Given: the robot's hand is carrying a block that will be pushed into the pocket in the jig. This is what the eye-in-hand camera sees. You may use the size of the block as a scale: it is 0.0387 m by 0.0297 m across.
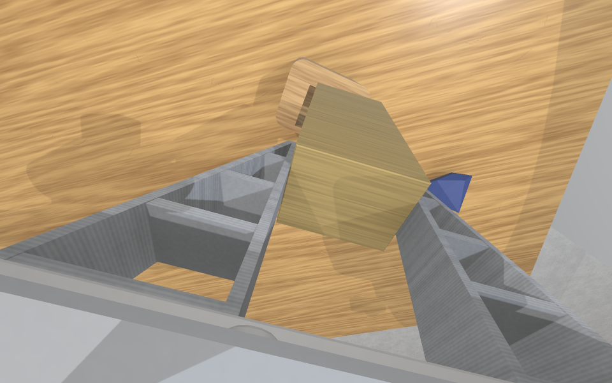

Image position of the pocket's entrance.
[326, 115]
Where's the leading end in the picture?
[341, 116]
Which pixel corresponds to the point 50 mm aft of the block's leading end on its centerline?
[342, 151]
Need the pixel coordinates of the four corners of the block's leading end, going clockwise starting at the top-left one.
[317, 82], [381, 101], [361, 146], [304, 130]
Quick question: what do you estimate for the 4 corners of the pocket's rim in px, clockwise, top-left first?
[309, 84], [358, 106], [340, 143], [294, 125]
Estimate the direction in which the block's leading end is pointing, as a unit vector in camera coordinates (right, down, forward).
[0.11, -0.57, 0.82]
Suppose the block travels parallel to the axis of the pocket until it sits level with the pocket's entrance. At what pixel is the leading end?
[331, 100]
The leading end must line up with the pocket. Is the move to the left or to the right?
Left
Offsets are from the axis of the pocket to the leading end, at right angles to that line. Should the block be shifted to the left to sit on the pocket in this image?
Yes
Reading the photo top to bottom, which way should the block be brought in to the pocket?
Toward the bottom
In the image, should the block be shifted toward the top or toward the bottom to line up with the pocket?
Toward the bottom
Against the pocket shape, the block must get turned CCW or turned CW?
CW
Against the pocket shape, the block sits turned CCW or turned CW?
CCW
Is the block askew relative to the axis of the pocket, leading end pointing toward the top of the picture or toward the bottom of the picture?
Up
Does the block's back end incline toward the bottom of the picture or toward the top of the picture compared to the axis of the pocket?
Down
